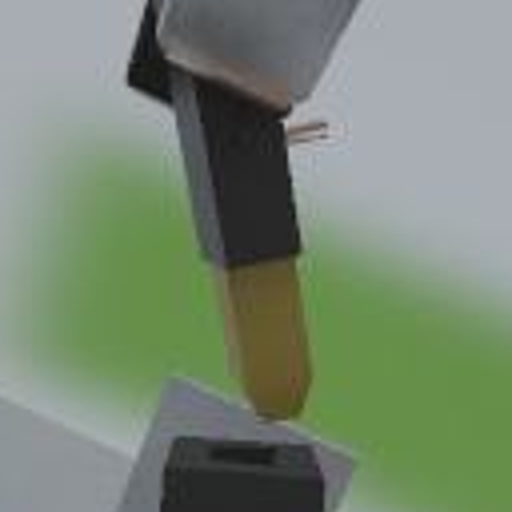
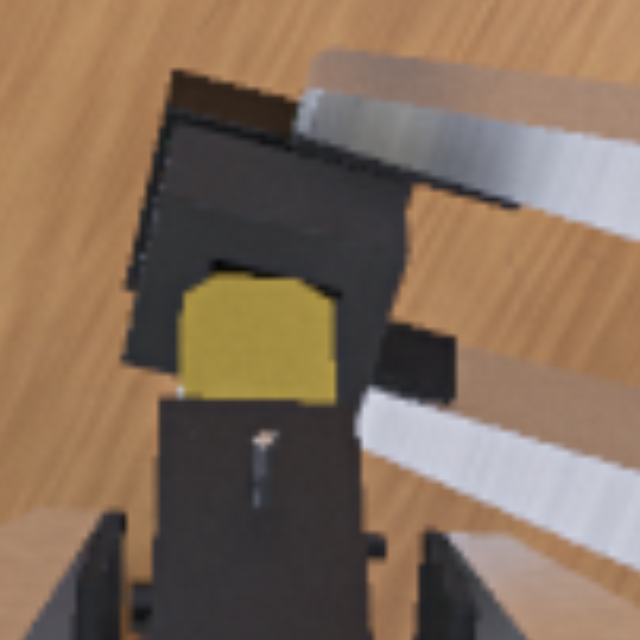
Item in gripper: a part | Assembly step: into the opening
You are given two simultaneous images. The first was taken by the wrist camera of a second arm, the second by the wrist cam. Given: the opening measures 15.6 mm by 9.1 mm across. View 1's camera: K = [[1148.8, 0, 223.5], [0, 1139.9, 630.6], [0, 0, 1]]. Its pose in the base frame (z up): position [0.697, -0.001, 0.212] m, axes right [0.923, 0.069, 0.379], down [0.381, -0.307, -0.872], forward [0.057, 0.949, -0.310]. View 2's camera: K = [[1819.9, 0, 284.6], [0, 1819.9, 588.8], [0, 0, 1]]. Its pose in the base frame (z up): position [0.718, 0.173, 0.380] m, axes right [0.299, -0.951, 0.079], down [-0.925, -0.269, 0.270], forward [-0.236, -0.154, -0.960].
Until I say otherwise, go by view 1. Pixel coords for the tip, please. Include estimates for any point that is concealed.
(276, 415)
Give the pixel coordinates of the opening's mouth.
(243, 455)
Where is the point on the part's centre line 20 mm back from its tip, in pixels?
(250, 264)
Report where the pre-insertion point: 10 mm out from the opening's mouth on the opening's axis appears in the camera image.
(249, 380)
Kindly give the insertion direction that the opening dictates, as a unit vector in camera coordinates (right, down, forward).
[-0.07, 0.95, 0.31]
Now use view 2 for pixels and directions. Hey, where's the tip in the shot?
(254, 295)
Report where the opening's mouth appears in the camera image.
(262, 311)
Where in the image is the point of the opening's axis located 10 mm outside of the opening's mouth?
(259, 352)
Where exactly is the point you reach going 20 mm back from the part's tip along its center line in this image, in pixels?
(256, 429)
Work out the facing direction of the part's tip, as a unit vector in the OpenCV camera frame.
[-0.02, -0.75, 0.66]
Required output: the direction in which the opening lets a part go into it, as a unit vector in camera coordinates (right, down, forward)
[0.02, -0.55, 0.84]
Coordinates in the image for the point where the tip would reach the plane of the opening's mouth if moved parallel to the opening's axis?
(256, 274)
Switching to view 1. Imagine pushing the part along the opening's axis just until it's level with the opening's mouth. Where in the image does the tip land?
(272, 455)
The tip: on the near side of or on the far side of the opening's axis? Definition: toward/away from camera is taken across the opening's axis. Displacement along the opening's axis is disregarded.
Far side
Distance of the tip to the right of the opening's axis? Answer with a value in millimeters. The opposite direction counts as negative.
3.9
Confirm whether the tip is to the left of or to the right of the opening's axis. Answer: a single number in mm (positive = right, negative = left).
3.9
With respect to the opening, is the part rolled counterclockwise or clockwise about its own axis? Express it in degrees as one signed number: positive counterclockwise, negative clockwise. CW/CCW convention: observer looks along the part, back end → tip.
11
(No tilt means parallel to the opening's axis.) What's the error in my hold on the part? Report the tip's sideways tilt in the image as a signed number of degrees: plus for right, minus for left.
14°
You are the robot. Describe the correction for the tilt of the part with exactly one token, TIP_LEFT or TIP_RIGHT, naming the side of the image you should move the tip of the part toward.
TIP_LEFT
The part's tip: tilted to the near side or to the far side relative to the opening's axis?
Far side
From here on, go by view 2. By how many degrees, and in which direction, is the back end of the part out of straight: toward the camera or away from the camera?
15°, away from the camera
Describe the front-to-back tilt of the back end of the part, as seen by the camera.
Leaning away from the camera
